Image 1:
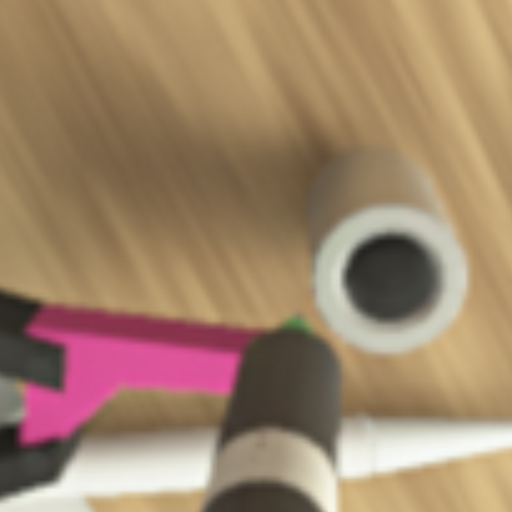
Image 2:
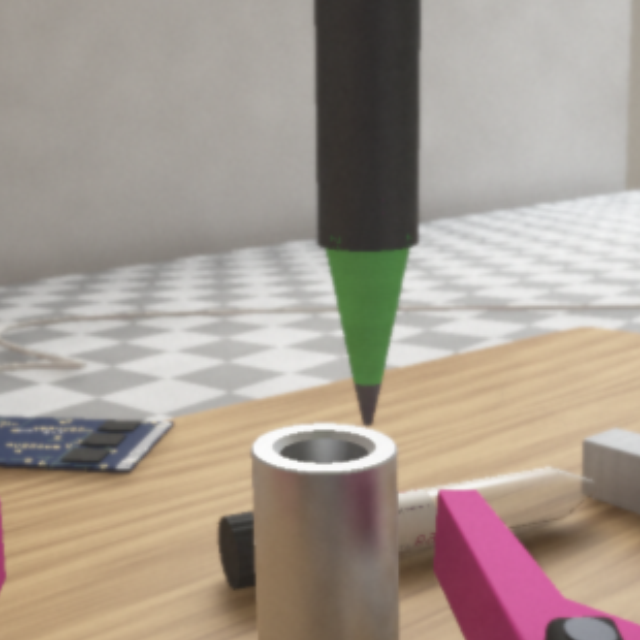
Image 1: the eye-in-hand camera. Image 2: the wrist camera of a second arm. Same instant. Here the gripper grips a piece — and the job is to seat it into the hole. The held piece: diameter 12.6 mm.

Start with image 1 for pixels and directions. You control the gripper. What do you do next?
Swing the piece's tail end 2.9° right, pivoting on its leading end. Shift the piece 12.9 mm right and 1.4 mm toward the camera. Then push it straight in.
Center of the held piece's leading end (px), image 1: [297, 317]
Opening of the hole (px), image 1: [389, 280]
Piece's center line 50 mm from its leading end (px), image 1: [276, 459]
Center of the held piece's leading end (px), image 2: [367, 424]
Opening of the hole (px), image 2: [323, 445]
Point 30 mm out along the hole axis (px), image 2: [318, 242]
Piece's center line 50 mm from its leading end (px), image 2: [367, 29]
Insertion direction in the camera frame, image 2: [0.04, 0.99, 0.15]
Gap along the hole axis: 6.9 mm
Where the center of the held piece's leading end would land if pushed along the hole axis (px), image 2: [368, 474]
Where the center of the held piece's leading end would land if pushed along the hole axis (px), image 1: [297, 302]
